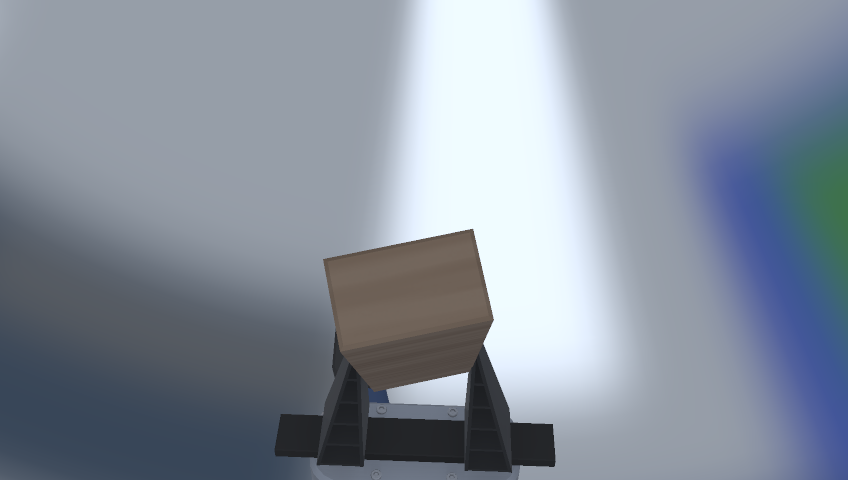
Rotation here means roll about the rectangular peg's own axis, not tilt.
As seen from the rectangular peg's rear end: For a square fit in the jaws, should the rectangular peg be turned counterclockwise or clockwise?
counterclockwise

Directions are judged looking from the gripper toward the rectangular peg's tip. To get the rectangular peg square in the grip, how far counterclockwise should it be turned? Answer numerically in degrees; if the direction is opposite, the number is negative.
+14

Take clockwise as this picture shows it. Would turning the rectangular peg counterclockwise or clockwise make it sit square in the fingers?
clockwise
